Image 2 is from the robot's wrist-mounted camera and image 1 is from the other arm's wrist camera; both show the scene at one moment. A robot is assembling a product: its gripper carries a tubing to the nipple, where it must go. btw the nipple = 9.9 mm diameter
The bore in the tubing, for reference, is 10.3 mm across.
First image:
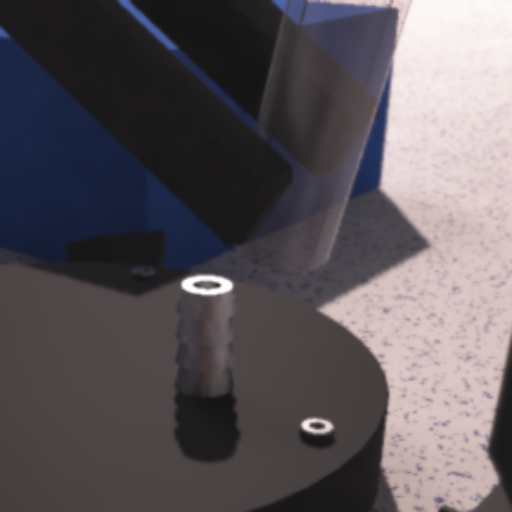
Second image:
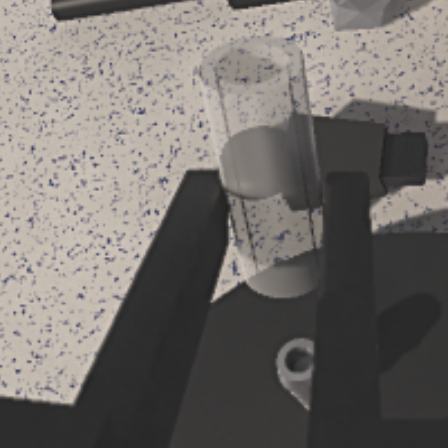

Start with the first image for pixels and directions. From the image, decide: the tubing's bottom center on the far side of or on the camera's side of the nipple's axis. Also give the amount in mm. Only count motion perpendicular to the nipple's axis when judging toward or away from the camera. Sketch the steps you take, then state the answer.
The first image: bottom at (279, 243), nipple at (207, 284)
The second image: bottom at (287, 266), nipple at (298, 359)
Let g be the gap along the axis, d the offset away from the first image's camera, and s the offset to the right in the first image
s ≈ 10.7 mm
In the first image it looks 6.2 mm out along the axis: 0.94 g + 0.33 d - 0.01 s = 6.2
In the second image it looks 8.8 mm across the axis (right is positive): -1.0 d + 0.09 s = 8.8
Solving: g = 9.5 mm, d = -7.8 mm
Answer: 7.8 mm to the camera's side
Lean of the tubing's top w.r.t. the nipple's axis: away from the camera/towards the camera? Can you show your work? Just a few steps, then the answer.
If it were straight, the tubing would be seen about 73° from end-on
It's seen about 56° from end-on
Its top leans 73 - 56 = 17° towards the camera, so its bottom points away from the camera
Answer: towards
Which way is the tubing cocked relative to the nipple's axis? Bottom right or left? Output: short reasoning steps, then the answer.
Bottom at (279, 243)
30 mm back along its center line: (334, 50)
If it were straight, that would be at (293, 26)
The difference has a component of 39.5 px right
At about 7.75 px/mm, that's 39.5 / 7.75 = 5.1 mm
Its top leans asin(5.1 / 30) = 10° that way, so its bottom points left
Answer: left
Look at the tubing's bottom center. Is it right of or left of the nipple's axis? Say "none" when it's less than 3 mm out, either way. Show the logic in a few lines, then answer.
Bottom at (279, 243), nipple at (207, 284)
Gap along the axis ≈ 9.4 mm
Pushed straight on, it lands at (275, 304)
Its miss has a component of 69.7 px right
Scale that way ≈ 6.52 px/mm
Offset = 69.7 / 6.52 = 10.7 mm
Answer: right
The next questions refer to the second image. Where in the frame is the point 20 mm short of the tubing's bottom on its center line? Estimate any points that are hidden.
(270, 175)
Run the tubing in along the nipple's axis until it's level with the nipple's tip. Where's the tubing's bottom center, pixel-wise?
(303, 289)
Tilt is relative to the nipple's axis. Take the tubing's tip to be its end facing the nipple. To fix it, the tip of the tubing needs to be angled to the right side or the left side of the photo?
It needs to be angled to the right side.
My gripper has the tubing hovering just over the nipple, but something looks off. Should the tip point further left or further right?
Further right.
